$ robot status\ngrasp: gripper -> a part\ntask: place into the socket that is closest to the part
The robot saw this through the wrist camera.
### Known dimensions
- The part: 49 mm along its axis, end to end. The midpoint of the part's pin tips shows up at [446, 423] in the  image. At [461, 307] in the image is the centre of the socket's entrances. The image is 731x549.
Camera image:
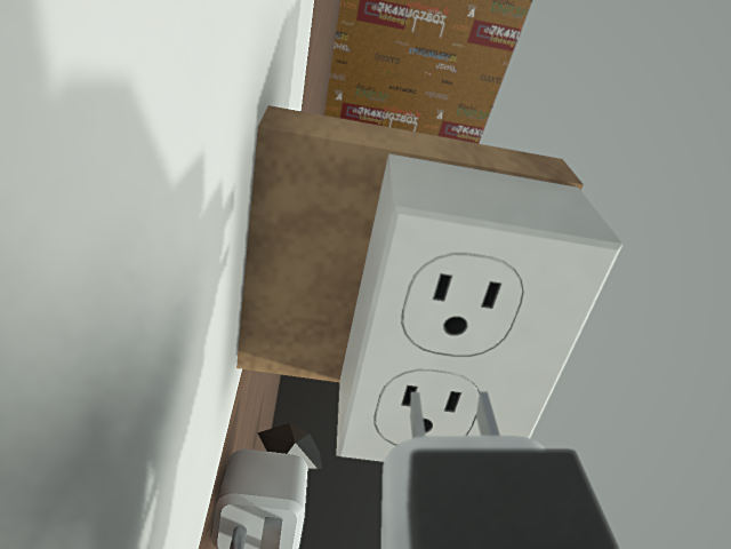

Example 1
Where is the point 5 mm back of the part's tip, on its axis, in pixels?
[449, 442]
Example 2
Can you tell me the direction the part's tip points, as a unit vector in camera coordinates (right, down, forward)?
[-0.01, -0.50, 0.87]
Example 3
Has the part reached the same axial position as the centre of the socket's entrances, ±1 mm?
No
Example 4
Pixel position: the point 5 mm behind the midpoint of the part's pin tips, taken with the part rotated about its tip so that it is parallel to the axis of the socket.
[449, 443]
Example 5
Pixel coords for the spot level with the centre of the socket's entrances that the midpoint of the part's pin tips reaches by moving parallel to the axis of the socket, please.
[426, 302]
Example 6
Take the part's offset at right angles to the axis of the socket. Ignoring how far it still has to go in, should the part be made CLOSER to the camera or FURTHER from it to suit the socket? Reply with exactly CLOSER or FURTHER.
FURTHER
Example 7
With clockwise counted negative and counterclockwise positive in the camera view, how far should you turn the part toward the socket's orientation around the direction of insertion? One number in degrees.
-11°
